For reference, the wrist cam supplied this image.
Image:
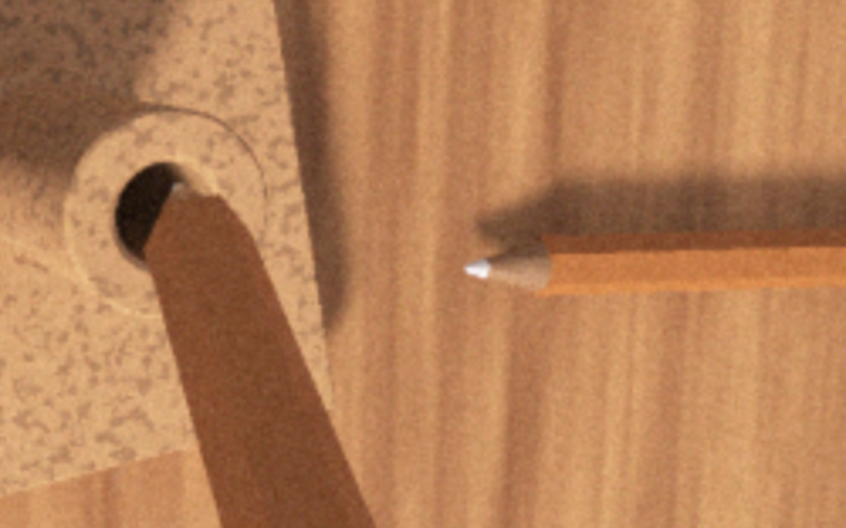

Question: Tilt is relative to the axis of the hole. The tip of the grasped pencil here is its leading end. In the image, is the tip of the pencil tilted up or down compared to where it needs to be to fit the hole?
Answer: up
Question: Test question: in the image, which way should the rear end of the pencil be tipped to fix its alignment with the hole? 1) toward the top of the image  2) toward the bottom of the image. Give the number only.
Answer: 1
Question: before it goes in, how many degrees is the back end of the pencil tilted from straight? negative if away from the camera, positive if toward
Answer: +4°
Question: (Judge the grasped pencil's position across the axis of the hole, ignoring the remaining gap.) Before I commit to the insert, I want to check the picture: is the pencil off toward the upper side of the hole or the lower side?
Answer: It's off toward the upper side in the picture.
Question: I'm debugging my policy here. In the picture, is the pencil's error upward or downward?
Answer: Upward
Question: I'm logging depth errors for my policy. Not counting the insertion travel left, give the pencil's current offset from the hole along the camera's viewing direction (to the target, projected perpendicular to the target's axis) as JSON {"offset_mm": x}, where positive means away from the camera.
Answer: {"offset_mm": -2}
